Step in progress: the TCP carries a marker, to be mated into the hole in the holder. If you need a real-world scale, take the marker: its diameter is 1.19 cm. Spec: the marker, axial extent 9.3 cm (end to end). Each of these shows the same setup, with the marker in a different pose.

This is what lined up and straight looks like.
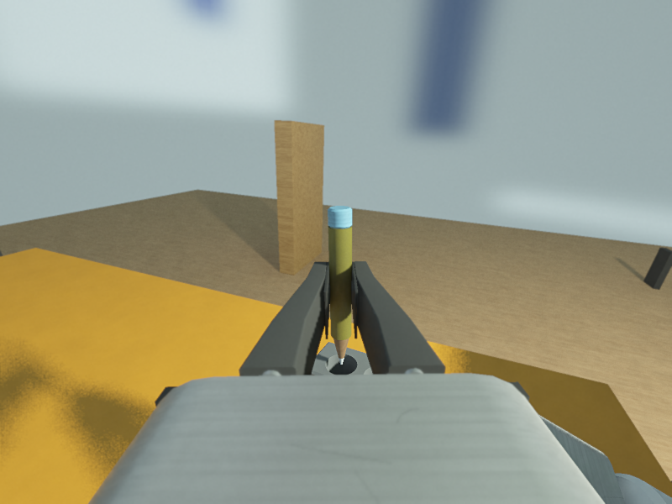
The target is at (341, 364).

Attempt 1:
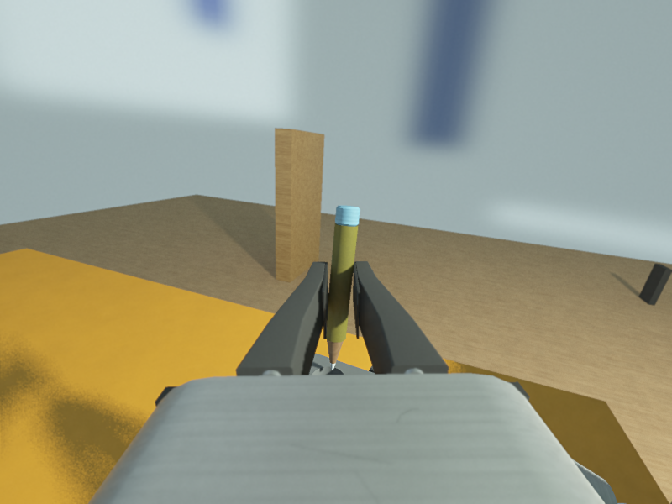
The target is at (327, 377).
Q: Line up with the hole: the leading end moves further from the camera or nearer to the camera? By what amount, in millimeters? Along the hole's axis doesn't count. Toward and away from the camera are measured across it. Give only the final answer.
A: nearer, 5 mm

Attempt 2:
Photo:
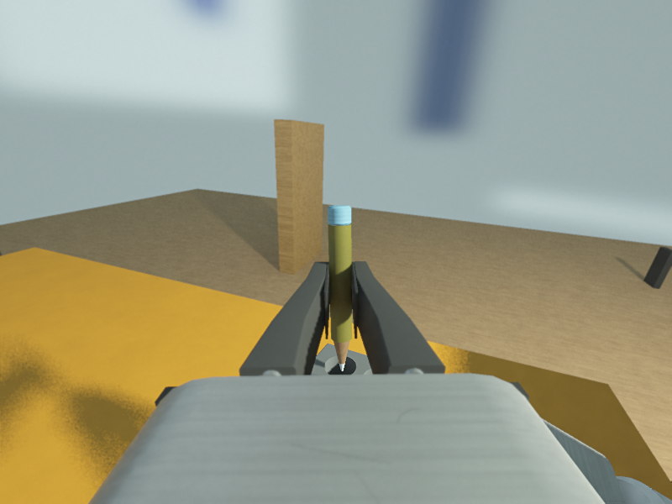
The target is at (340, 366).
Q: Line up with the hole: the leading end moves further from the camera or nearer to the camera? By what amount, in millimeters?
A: further, 5 mm

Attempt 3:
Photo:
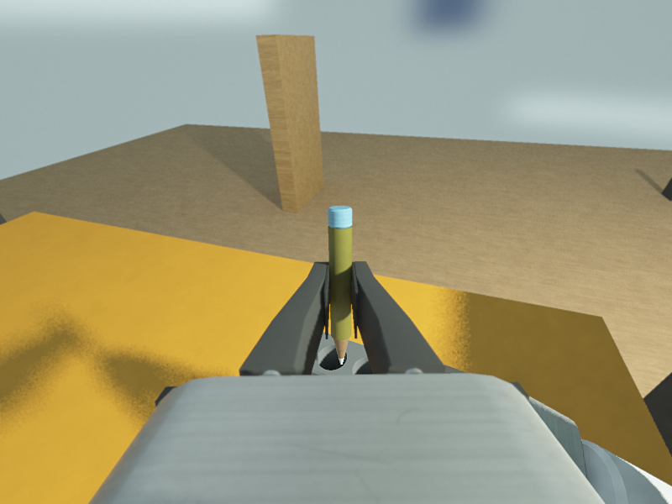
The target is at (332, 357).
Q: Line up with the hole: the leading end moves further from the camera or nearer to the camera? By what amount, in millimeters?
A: further, 9 mm

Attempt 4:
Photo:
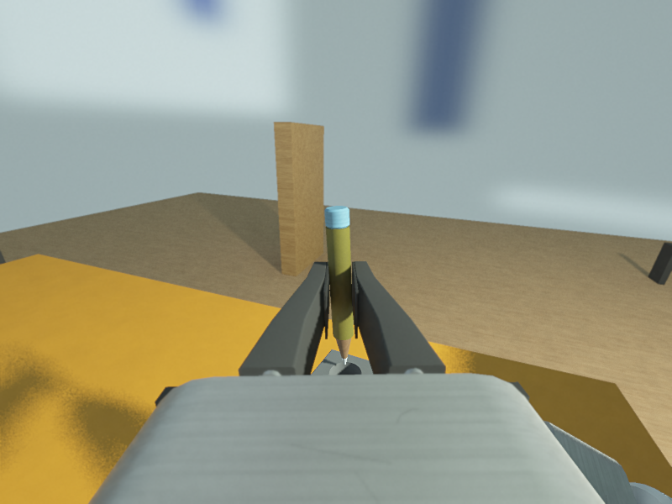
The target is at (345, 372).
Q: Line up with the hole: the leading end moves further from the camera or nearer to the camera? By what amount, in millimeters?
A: nearer, 5 mm

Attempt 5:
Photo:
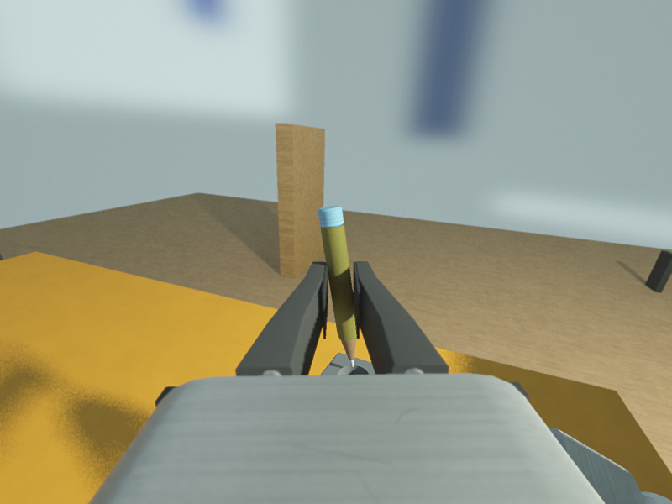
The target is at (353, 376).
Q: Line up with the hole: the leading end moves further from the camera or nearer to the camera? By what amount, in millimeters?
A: nearer, 5 mm

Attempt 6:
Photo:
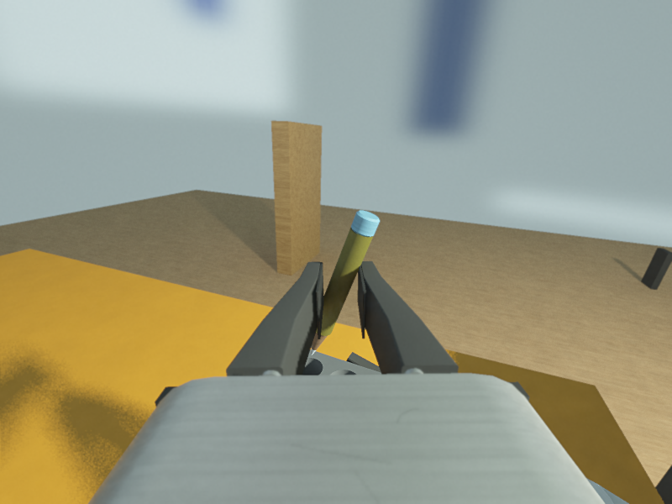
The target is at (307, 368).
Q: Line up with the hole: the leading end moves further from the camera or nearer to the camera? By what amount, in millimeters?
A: nearer, 4 mm

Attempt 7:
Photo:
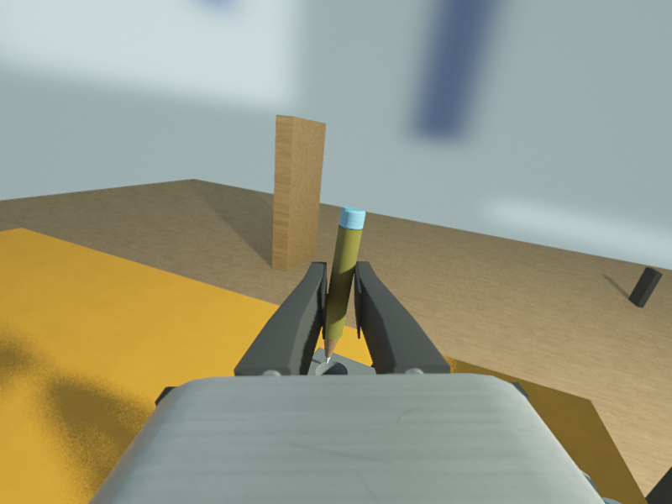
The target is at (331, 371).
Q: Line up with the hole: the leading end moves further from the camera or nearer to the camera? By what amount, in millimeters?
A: nearer, 5 mm
